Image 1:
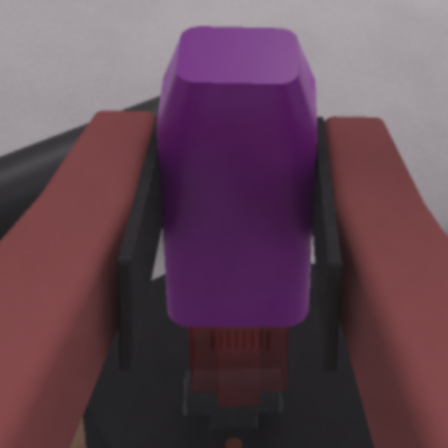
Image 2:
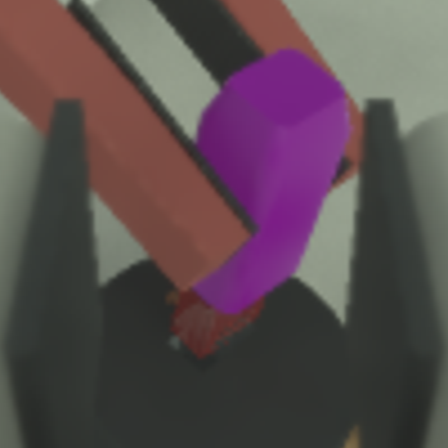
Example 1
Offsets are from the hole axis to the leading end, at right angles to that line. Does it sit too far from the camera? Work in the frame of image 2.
No.
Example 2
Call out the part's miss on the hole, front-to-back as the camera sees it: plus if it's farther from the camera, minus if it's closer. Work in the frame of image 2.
-0.7 mm
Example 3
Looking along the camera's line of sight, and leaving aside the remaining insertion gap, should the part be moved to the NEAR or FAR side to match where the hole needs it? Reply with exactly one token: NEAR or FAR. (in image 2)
FAR
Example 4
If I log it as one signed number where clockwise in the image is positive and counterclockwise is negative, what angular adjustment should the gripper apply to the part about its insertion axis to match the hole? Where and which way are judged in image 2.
-2°
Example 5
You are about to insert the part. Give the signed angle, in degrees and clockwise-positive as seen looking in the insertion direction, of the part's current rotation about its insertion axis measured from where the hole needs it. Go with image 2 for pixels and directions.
+2°
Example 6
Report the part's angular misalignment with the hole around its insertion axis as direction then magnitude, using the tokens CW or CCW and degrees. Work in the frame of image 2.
CW 2
